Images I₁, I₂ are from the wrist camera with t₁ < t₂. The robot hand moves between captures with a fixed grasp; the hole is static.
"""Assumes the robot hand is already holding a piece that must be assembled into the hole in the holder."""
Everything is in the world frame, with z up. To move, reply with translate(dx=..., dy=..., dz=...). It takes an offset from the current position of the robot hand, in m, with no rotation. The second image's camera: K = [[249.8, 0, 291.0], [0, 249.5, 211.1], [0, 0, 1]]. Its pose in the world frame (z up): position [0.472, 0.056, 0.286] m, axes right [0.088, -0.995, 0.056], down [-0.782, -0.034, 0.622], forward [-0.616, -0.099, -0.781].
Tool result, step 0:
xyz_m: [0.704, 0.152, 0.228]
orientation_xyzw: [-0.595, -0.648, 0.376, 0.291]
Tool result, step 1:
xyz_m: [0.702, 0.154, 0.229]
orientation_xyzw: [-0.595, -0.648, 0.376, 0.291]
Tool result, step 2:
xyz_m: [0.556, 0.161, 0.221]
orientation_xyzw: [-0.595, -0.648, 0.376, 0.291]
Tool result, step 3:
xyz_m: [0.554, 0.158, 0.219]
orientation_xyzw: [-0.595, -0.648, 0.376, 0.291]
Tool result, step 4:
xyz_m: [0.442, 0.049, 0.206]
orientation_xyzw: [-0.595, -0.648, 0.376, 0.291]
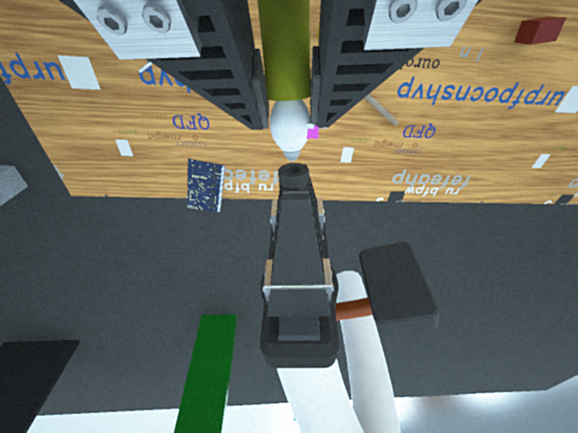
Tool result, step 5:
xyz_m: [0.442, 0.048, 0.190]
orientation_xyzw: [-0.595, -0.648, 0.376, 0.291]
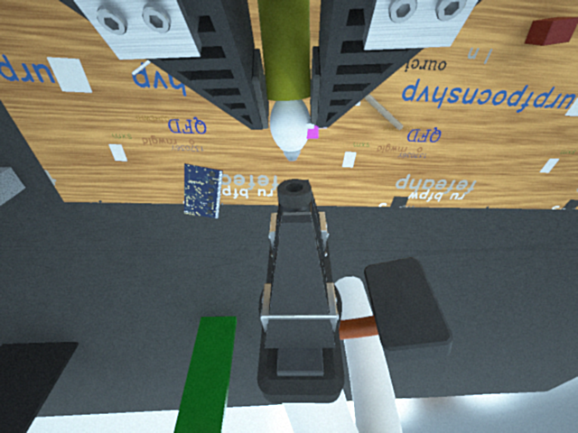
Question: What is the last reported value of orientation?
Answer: [-0.595, -0.648, 0.376, 0.291]
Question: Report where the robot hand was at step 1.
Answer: [0.702, 0.154, 0.229]
